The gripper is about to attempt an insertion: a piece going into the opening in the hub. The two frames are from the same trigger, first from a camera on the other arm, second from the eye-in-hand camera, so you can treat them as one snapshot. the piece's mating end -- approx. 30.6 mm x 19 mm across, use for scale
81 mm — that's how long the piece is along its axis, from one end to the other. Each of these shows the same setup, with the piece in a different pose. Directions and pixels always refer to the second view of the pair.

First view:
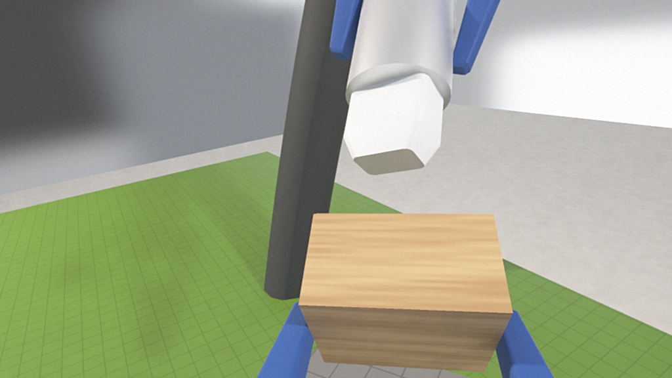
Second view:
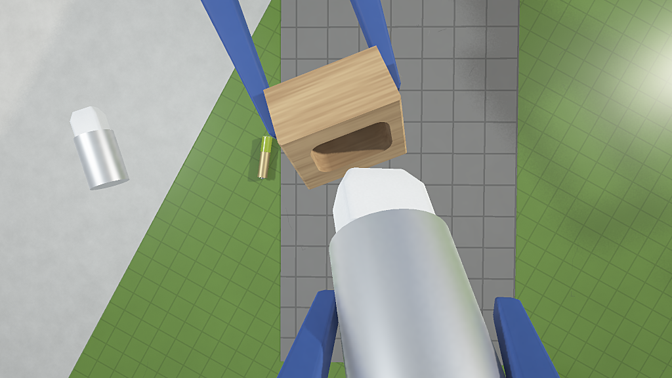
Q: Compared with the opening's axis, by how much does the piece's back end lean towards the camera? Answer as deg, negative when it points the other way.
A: 15
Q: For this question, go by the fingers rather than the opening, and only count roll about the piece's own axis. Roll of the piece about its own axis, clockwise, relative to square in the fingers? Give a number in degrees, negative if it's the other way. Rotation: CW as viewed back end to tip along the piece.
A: 18

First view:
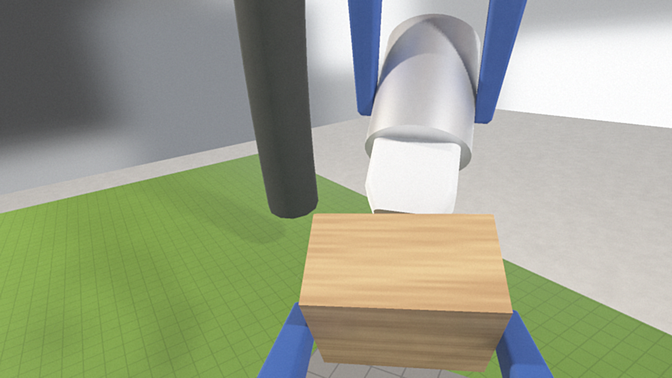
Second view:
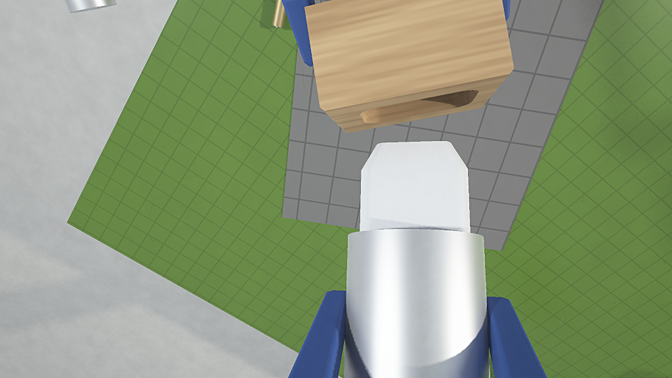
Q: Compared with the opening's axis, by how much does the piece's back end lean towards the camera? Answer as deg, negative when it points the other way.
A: 13
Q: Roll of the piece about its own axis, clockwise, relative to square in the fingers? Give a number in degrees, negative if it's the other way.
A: 0
